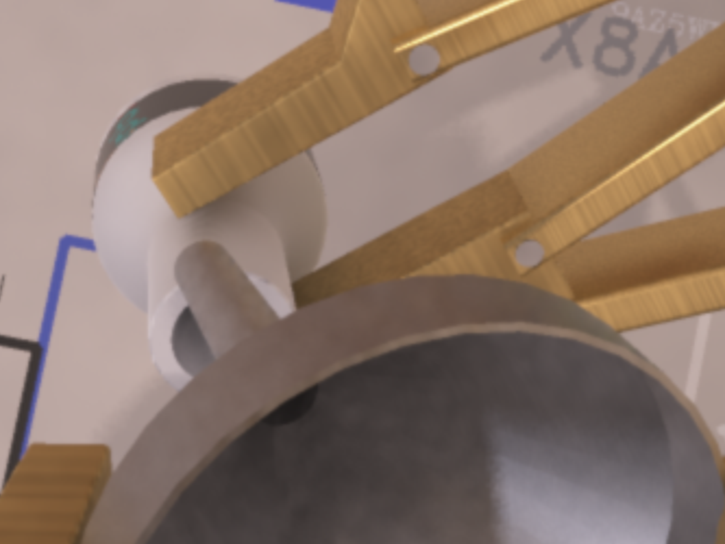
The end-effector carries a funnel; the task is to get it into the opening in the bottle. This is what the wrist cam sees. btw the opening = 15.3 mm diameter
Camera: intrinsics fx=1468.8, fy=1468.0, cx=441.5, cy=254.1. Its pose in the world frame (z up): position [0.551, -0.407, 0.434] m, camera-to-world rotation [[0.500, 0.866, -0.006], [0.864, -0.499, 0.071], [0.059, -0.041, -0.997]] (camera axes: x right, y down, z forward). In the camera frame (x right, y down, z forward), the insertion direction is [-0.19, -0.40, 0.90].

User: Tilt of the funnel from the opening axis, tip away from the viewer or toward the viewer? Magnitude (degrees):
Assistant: 1 degree toward
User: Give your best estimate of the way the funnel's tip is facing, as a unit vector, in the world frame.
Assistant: [-0.53, -0.08, -0.84]
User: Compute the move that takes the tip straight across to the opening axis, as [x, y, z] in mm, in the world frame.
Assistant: [11.6, -3.5, -6.3]
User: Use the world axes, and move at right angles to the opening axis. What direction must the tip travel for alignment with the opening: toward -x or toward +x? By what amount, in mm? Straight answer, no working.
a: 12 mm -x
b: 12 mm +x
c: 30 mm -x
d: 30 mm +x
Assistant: b
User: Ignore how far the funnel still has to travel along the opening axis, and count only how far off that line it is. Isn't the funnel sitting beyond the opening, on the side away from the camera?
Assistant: No
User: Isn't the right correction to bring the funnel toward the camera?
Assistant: No
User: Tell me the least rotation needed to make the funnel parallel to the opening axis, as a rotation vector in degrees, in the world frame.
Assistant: [9, -5, -5]
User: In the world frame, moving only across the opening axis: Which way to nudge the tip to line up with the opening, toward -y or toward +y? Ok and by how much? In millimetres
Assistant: 4 mm -y
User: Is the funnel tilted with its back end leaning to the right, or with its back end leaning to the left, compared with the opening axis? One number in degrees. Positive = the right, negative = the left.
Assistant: 12
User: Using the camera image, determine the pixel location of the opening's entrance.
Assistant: (225, 339)
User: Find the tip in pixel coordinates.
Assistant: (203, 267)
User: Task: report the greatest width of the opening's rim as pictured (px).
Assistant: 107
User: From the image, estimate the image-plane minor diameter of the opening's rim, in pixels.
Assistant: 94
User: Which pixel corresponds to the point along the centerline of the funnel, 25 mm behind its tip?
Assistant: (254, 347)
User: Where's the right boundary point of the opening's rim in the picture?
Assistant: (278, 333)
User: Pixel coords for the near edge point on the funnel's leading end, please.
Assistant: (200, 241)
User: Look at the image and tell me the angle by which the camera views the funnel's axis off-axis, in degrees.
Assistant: 27
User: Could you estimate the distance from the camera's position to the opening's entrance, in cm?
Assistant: 21.3 cm
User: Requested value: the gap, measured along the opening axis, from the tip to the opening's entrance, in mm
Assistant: 4
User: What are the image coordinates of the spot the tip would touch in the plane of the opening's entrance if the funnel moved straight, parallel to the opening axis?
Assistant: (201, 254)
